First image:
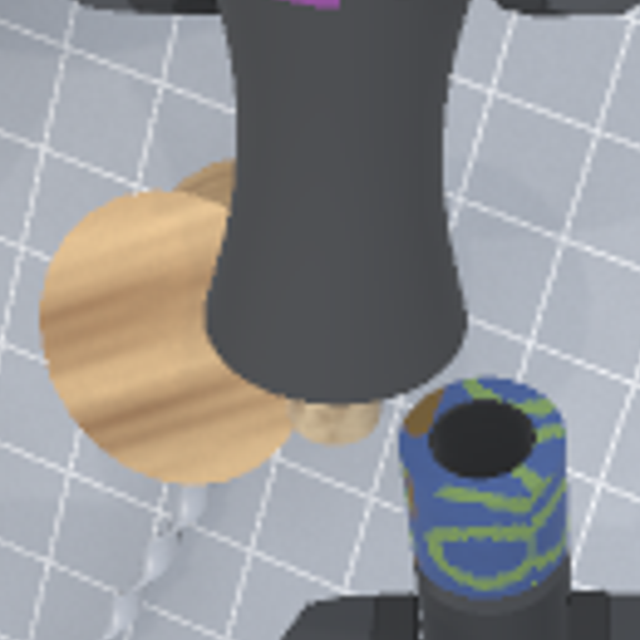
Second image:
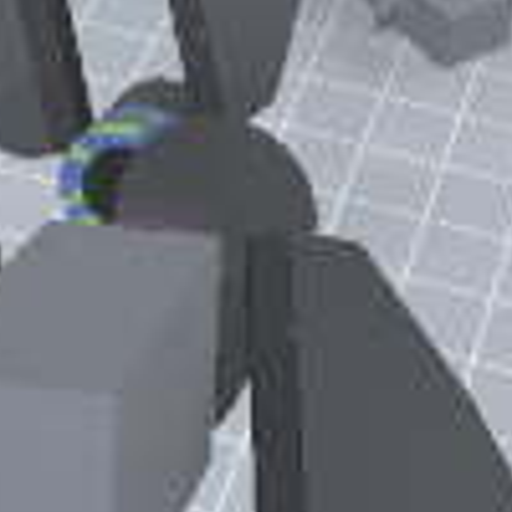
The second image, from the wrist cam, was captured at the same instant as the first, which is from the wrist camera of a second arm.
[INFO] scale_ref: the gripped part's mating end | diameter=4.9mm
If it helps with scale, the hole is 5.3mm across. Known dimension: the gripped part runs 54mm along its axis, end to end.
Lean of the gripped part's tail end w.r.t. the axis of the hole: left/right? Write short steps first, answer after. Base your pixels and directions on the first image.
Tip at (334, 414)
20 mm back along its center line: (341, 105)
If it were straight, that would be at (287, 121)
The difference has a component of 54.9 px right
At about 21.91 px/mm, that's 54.9 / 21.91 = 2.5 mm
Its tail end leans asin(2.5 / 20) = 7° that way, so its tip points left
Answer: right
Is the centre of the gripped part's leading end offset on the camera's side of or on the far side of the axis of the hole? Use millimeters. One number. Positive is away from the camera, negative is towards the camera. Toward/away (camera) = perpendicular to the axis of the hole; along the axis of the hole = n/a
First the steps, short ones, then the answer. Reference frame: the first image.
The first image: tip at (334, 414), hole at (482, 438)
The second image: tip at (235, 185), hole at (121, 185)
Let g be the gap along the axis, d the offset away from the first image's camera, and s the offset to the right in the first image
s ≈ -7.6 mm
In the first image it looks 1.9 mm out along the axis: 0.66 g + 0.75 d + 0.04 s = 1.9
In the second image it looks 6.2 mm across the axis (right is positive): 0.82 d - 0.57 s = 6.2
Solving: g = 0.8 mm, d = 2.3 mm
Answer: 2.3
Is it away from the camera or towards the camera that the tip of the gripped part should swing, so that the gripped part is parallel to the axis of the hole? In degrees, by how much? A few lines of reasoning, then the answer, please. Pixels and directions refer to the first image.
Tip at (334, 414)
20 mm back along its center line: (341, 105)
If it were straight, that would be at (287, 121)
The difference has a component of 13.7 px away from the camera
At about 13.82 px/mm, that's 13.7 / 13.82 = 1.0 mm
Its tail end leans asin(1.0 / 20) = 3° that way, so its tip points towards the camera
Answer: away, 3°
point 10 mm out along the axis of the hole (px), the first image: (471, 304)
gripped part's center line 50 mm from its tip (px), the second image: (31, 484)
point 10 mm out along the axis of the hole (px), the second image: (100, 214)
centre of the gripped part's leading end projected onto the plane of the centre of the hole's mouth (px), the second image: (236, 183)
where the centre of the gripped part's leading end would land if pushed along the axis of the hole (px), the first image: (335, 422)
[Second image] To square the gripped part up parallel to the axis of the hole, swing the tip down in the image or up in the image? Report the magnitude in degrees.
down, 5°
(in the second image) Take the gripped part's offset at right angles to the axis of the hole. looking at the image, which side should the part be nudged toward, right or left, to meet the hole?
left
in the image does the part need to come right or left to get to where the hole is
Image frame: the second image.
left
